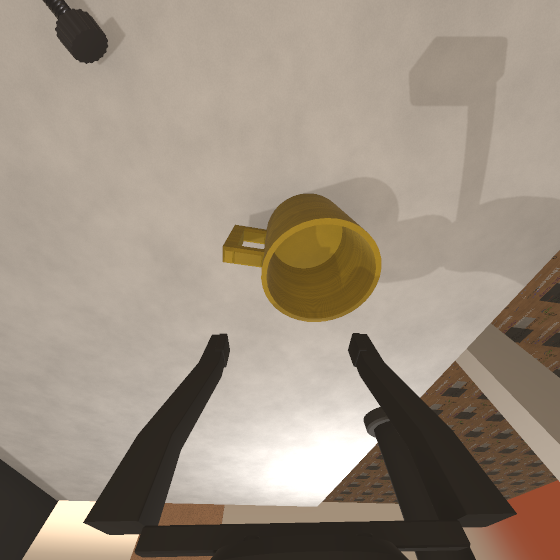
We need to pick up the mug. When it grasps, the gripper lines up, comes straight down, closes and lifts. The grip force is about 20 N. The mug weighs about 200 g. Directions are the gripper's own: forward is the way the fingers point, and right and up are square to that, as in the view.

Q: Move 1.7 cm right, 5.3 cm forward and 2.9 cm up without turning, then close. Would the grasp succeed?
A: Yes.

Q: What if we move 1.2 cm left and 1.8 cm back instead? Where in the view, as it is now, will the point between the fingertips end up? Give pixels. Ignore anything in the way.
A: (272, 363)

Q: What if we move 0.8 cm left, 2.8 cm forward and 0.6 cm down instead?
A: (278, 320)
